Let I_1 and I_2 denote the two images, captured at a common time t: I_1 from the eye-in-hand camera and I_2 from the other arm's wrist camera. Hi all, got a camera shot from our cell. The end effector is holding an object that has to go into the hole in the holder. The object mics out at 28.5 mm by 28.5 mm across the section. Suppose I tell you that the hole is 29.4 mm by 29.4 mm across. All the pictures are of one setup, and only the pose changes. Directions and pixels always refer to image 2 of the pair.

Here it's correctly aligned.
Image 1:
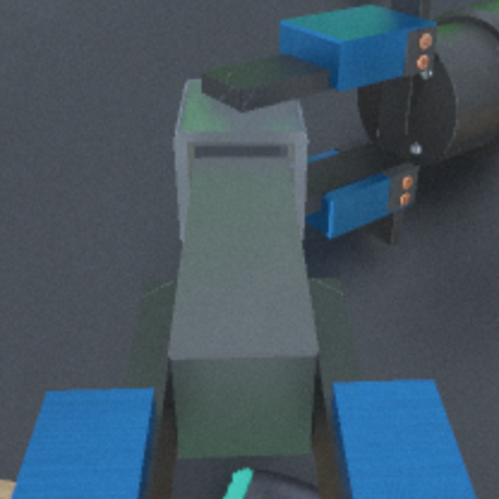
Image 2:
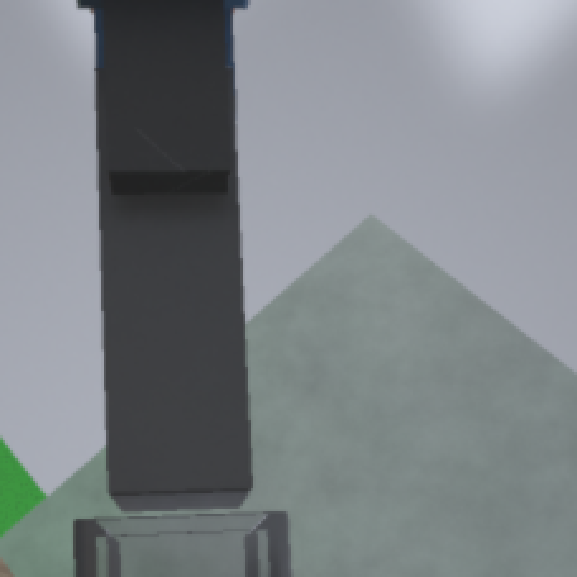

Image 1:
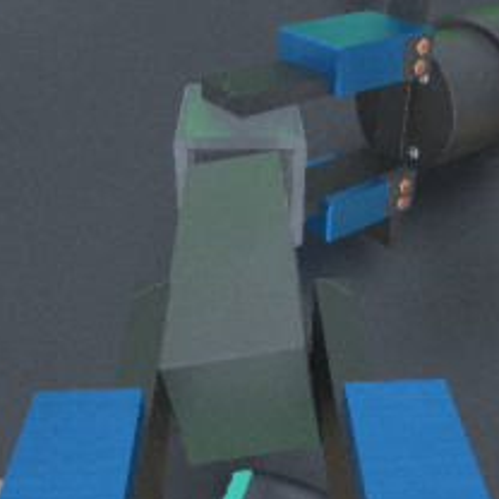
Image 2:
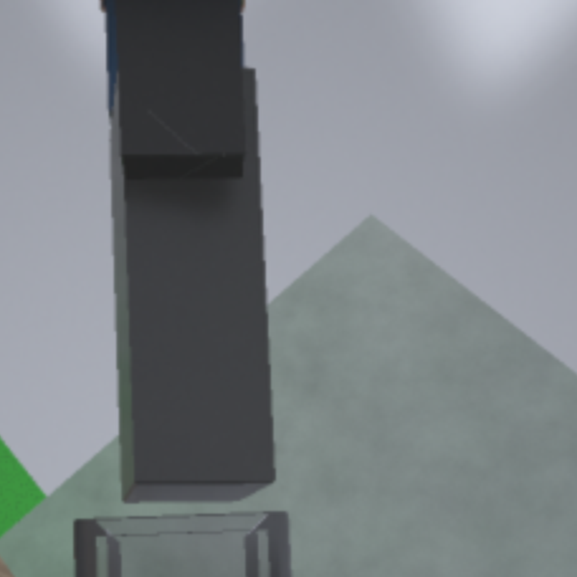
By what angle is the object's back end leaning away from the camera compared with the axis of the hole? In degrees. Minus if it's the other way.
0
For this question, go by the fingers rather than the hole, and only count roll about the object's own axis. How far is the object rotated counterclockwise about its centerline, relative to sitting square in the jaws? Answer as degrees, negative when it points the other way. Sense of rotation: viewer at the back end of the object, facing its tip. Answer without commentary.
10

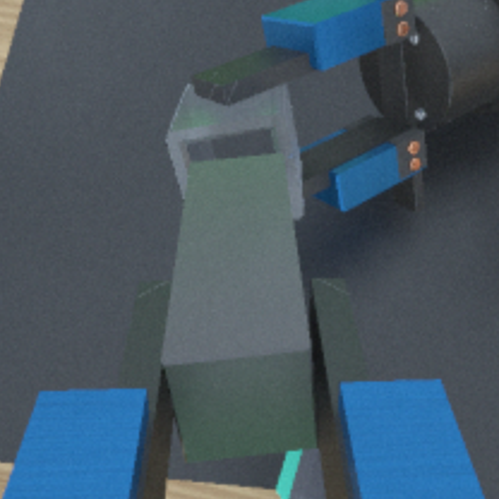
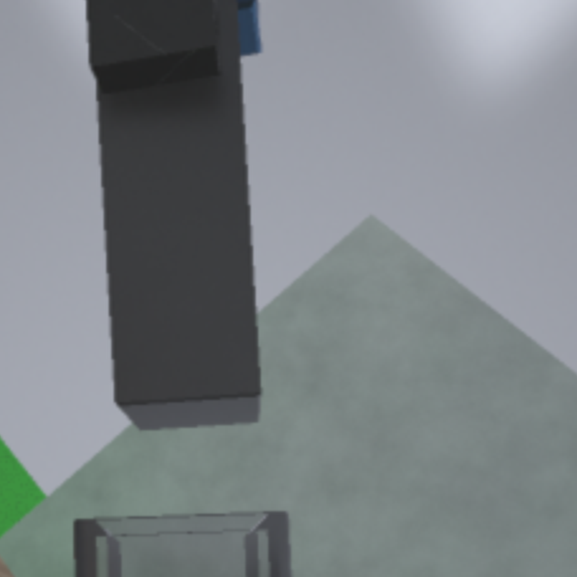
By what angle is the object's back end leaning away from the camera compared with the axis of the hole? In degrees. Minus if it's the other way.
-3
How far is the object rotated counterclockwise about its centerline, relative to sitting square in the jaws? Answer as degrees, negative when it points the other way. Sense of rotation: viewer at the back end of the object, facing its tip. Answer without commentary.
6

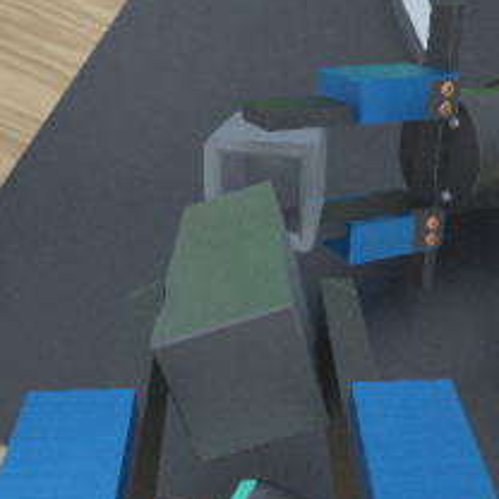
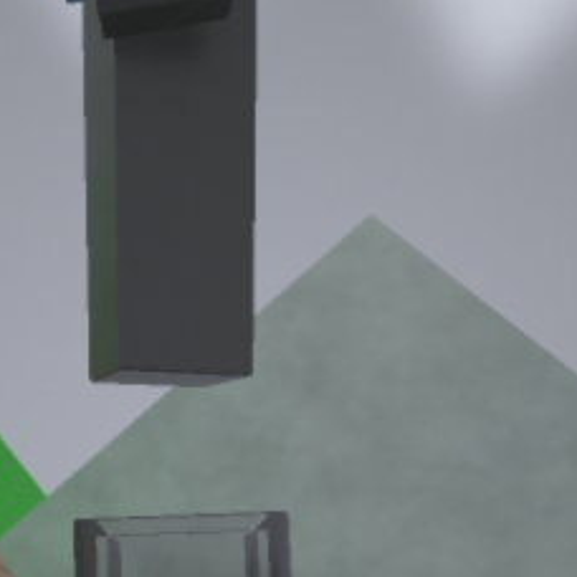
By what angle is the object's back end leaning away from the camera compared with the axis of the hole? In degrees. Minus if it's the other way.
-12
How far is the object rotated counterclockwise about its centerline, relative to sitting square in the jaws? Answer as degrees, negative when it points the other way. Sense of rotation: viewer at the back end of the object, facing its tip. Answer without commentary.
18

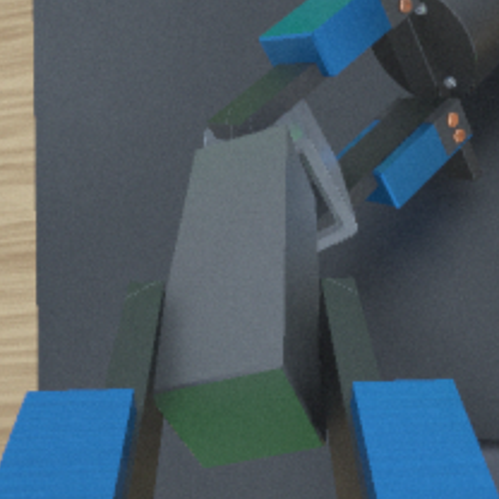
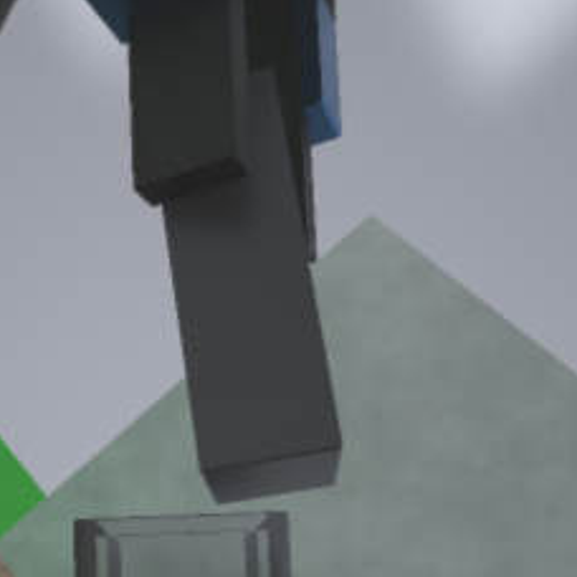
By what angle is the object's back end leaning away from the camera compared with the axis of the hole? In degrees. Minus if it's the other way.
7
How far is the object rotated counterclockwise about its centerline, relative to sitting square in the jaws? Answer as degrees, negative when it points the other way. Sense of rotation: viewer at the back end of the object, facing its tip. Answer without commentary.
20

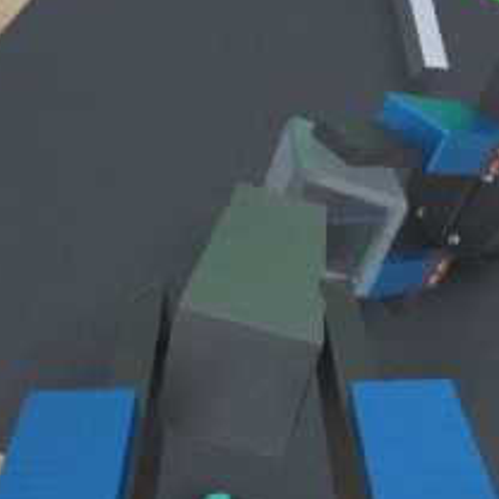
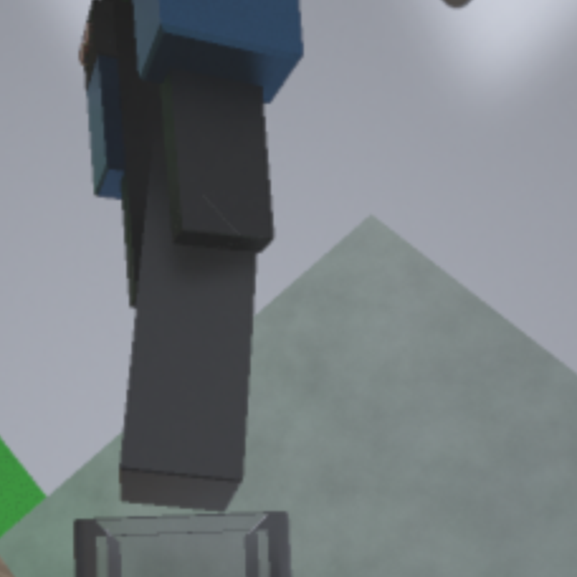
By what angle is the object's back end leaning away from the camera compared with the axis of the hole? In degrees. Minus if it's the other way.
8
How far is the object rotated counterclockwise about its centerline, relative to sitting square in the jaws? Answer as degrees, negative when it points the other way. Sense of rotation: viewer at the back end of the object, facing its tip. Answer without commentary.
-15
